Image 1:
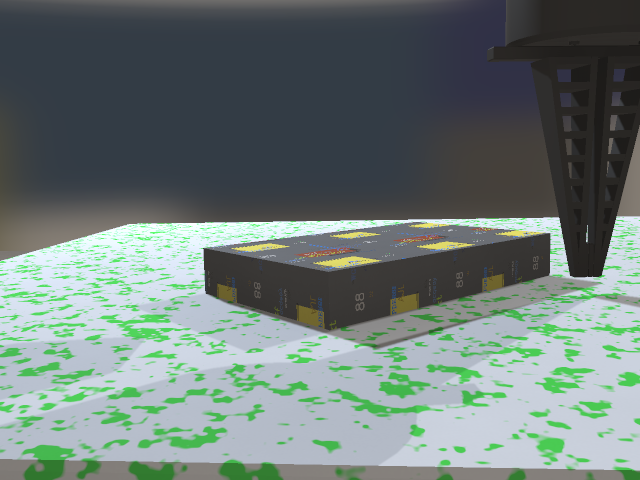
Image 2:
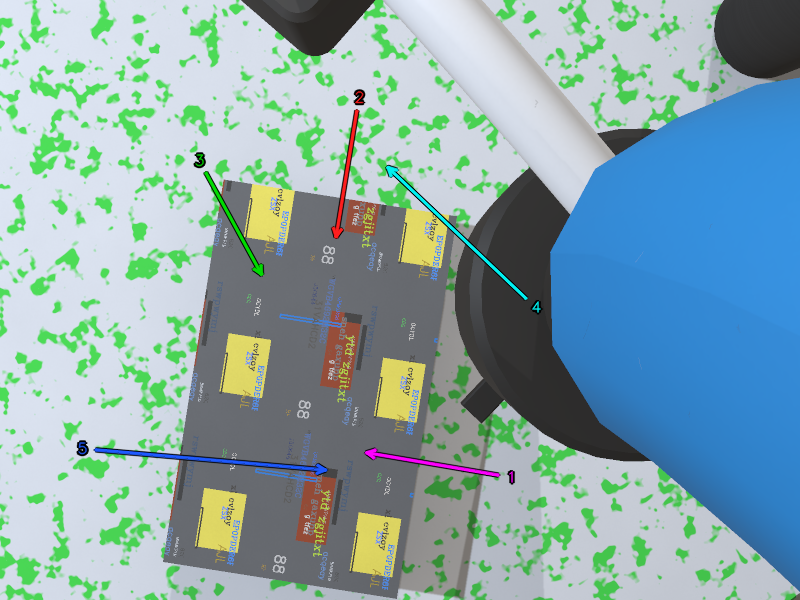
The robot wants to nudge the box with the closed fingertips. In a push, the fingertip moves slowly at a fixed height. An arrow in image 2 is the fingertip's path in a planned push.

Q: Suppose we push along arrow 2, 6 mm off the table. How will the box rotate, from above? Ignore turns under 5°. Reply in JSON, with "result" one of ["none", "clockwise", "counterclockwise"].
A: {"result": "none"}
